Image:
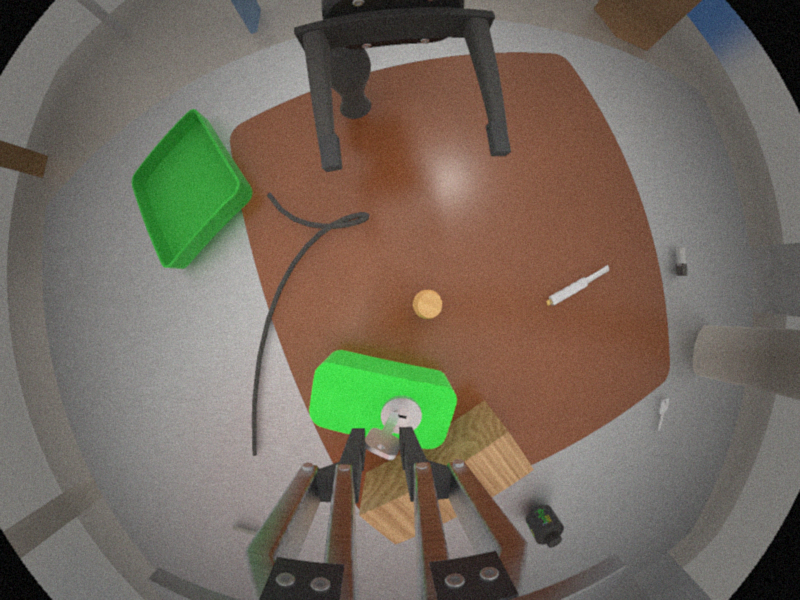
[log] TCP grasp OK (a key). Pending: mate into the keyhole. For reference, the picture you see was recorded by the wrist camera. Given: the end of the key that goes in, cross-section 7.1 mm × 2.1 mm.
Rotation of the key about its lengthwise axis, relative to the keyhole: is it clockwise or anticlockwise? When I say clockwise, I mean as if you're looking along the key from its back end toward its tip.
clockwise
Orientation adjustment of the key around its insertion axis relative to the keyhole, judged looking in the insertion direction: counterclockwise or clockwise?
counterclockwise
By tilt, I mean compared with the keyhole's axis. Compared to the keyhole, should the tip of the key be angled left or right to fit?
Left.
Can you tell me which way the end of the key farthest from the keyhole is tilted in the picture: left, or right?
Left
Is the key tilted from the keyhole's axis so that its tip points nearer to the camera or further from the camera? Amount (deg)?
2° nearer
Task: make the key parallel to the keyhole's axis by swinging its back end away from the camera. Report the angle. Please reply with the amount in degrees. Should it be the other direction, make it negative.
-2
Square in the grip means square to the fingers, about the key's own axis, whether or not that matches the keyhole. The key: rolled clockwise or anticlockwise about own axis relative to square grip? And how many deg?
23° clockwise
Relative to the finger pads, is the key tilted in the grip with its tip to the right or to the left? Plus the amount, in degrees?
15° right
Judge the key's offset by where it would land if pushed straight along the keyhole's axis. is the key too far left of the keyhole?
yes
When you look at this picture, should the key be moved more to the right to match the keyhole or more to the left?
right
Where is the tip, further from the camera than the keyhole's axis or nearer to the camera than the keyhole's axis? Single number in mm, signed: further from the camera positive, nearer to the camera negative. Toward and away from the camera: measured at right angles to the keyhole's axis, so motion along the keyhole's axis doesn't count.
-3.4
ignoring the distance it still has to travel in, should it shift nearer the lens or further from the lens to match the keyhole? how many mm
further from the lens, 3.4 mm
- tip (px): [396, 413]
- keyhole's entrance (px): [401, 416]
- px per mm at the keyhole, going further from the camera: 1.3
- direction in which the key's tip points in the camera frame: [0.22, -0.08, 0.97]
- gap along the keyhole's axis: 2.1 mm
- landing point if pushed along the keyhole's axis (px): [396, 412]
